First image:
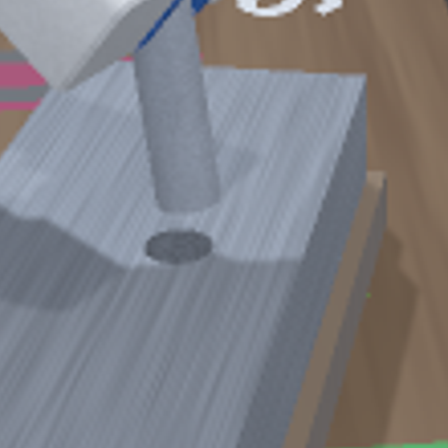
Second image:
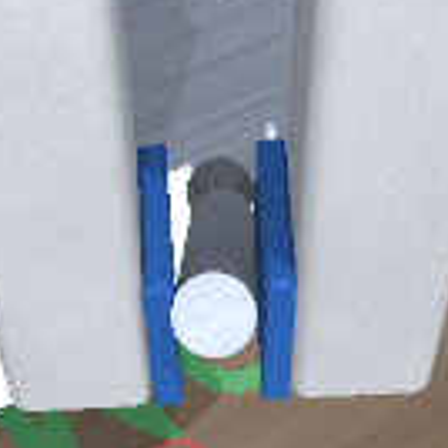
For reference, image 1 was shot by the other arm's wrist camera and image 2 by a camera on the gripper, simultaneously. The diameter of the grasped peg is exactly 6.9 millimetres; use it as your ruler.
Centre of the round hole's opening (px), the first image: (178, 246)
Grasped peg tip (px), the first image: (189, 199)
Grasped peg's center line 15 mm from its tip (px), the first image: (167, 67)
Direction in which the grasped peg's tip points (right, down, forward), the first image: [0.13, 0.96, 0.23]
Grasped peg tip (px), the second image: (222, 222)
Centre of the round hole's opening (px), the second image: (220, 192)
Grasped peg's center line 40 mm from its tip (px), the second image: (214, 313)
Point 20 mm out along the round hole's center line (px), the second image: (226, 251)
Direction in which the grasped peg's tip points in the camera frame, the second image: [0.01, -0.43, 0.90]
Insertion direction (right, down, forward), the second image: [-0.04, -0.53, 0.85]
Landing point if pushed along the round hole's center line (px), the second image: (220, 205)
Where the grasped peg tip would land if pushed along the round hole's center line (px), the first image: (190, 249)
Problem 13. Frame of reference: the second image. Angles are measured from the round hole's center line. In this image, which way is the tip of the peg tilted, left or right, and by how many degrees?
Right, 2 degrees
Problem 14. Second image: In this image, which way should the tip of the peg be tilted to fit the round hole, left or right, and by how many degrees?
Left, 2 degrees
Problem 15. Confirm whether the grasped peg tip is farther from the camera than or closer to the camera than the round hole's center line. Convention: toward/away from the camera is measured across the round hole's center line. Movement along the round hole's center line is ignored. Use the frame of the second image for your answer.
Farther
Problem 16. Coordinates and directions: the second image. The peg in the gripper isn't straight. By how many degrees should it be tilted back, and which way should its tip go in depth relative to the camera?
7°, tip toward the camera
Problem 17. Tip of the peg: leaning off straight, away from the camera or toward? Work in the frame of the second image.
Away
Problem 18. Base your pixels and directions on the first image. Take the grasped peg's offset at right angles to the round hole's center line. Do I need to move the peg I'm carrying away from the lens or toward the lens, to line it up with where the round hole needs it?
I need to move it away from the lens.
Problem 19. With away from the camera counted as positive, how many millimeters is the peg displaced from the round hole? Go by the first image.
-0.8 mm
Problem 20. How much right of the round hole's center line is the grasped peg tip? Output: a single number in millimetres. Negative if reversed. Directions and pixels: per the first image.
+1.2
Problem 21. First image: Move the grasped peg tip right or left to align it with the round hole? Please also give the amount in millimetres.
Left, 1.2 mm
